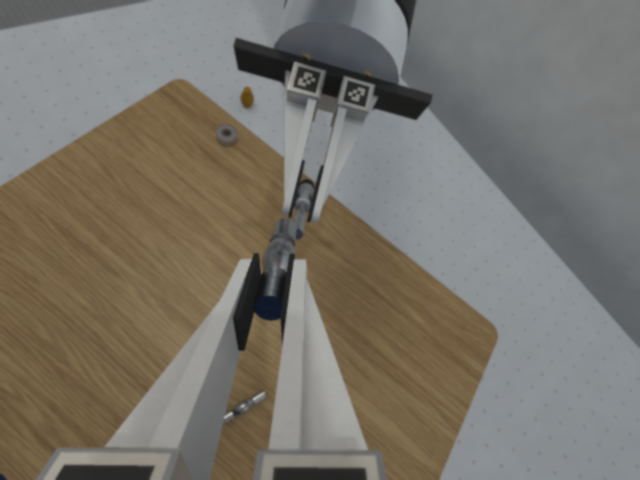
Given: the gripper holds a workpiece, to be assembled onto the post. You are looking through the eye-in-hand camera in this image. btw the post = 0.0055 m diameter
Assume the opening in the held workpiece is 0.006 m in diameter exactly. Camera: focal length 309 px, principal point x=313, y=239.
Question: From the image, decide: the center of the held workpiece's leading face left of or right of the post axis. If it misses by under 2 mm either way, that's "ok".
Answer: Left

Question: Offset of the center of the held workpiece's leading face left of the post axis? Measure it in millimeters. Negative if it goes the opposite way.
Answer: +5.3

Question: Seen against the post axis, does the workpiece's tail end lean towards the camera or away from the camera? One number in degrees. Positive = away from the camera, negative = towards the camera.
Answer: -1

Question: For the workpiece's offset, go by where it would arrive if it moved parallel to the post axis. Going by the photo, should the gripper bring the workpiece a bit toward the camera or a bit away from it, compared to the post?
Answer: A bit away from the camera, 1.4 mm.

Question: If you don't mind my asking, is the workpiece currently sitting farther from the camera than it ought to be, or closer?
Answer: closer
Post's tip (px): x=296, y=234
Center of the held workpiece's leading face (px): x=285, y=228
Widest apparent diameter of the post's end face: 13 px
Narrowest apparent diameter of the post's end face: 11 px
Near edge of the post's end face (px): x=298, y=228
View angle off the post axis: 30°
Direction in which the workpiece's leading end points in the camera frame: [0.01, -0.49, 0.87]
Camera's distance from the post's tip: 13.4 cm

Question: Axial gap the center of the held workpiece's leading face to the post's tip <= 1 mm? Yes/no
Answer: Yes
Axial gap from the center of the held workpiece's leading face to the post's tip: 0.3 mm
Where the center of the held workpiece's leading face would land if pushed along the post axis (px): x=285, y=228
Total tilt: 3°
